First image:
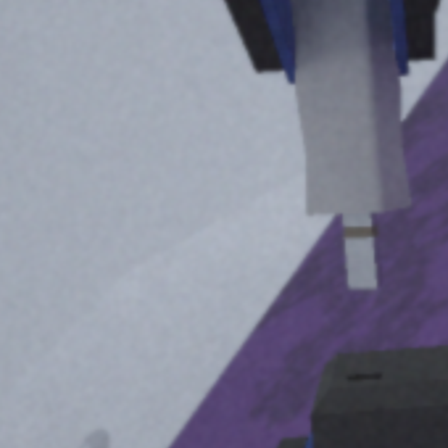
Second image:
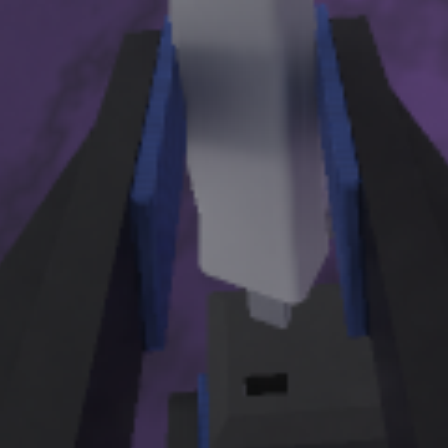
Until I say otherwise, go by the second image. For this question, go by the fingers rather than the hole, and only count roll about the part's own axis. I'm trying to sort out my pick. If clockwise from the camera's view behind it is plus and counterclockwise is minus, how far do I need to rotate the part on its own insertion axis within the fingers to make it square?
-27°
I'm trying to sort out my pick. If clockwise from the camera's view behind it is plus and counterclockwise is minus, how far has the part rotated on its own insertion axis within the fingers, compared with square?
27°
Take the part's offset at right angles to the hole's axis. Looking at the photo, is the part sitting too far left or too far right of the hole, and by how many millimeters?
Too far right, 1.0 mm
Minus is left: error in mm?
1.0 mm
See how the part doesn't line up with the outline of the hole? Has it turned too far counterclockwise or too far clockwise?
clockwise
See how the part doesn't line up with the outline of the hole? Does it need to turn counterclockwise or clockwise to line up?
counterclockwise
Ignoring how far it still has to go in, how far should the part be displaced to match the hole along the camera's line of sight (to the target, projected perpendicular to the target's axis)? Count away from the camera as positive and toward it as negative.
-0.8 mm
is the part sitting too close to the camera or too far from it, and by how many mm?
too far from the camera, 0.8 mm
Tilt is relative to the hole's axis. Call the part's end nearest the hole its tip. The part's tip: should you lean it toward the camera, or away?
away
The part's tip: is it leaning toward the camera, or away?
toward
